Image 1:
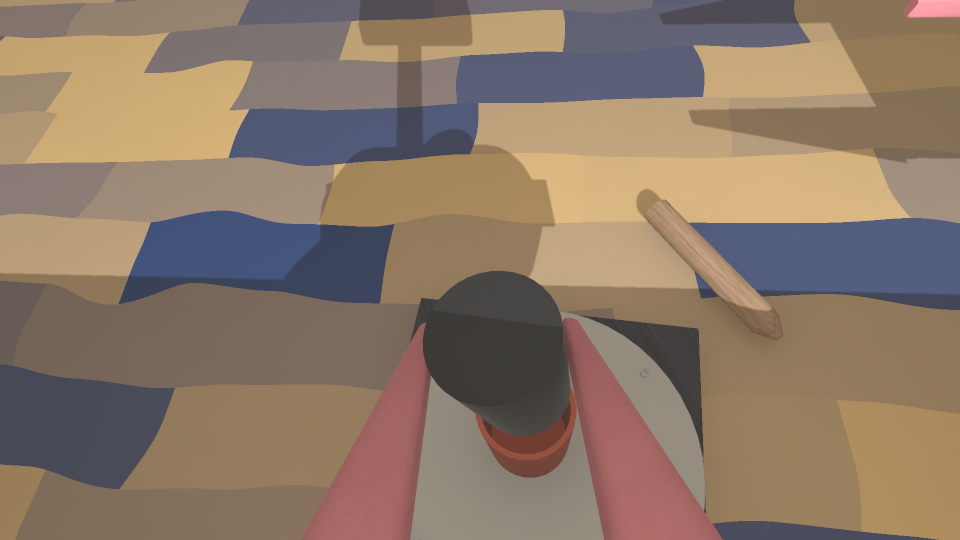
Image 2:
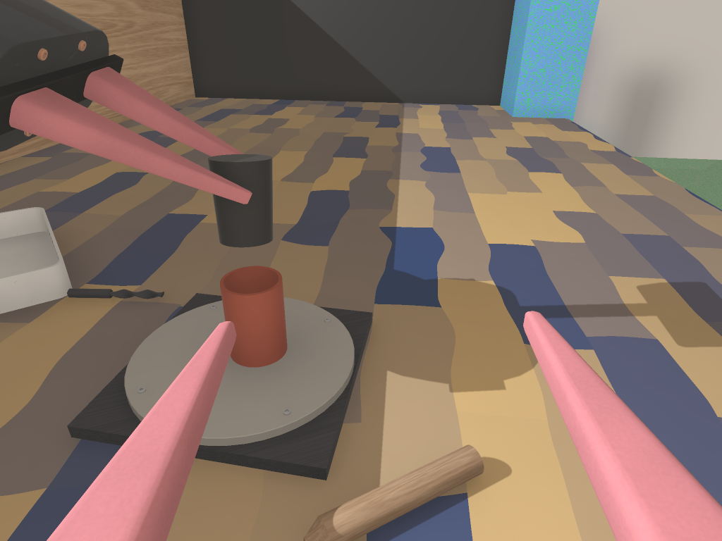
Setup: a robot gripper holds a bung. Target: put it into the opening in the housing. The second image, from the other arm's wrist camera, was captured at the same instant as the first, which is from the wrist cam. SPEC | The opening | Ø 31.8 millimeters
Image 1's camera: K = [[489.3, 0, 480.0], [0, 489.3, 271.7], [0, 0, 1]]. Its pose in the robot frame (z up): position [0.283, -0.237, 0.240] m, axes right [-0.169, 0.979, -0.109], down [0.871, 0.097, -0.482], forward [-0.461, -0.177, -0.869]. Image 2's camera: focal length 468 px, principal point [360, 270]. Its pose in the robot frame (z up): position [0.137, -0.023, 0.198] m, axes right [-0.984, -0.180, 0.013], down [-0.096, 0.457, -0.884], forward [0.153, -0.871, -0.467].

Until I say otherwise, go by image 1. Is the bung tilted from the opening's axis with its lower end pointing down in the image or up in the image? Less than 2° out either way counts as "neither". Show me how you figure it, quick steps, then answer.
Lower end at [522, 386]
30 mm back along its center line: [503, 355]
If it were straight, that would be at [518, 354]
The difference has a component of 0.1 px down in the image
At about 3.75 px/mm, that's 0.1 / 3.75 = 0.0 mm
Its tail end leans asin(0.0 / 30) = 0° that way
Answer: neither
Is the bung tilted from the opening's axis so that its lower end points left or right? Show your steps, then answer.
Lower end at [522, 386]
30 mm back along its center line: [503, 355]
If it were straight, that would be at [518, 354]
The difference has a component of 15.2 px left
At about 3.93 px/mm, that's 15.2 / 3.93 = 3.9 mm
Its tail end leans asin(3.9 / 30) = 7° that way, so its lower end points right
Answer: Right
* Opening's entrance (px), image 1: [525, 406]
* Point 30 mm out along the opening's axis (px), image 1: [522, 382]
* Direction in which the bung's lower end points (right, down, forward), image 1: [0.24, 0.47, 0.85]
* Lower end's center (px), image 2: [246, 239]
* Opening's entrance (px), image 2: [251, 279]
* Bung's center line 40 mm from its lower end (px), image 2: [241, 167]
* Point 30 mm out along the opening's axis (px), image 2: [246, 232]
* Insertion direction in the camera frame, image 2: [-0.01, 0.88, 0.47]
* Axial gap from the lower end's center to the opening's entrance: 25.8 mm
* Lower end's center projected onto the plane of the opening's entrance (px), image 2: [251, 279]
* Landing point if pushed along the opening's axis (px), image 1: [525, 407]
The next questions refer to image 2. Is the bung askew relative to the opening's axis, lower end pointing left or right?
Left
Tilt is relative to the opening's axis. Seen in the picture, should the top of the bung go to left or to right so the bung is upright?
left
